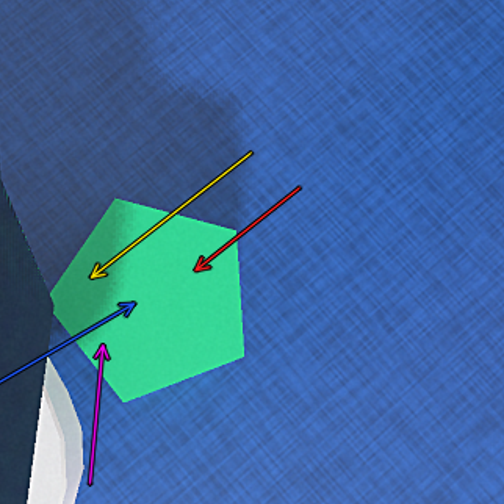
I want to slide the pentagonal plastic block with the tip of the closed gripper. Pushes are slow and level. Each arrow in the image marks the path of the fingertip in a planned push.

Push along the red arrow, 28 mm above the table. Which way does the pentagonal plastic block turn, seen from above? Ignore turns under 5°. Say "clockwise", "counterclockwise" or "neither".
neither
